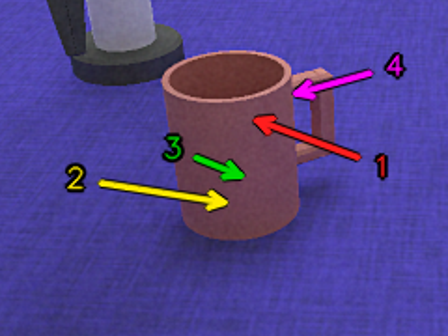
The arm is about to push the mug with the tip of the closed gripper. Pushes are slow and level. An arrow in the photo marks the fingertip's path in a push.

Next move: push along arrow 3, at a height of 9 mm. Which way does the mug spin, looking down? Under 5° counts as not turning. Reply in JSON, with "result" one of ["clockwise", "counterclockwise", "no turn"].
{"result": "clockwise"}
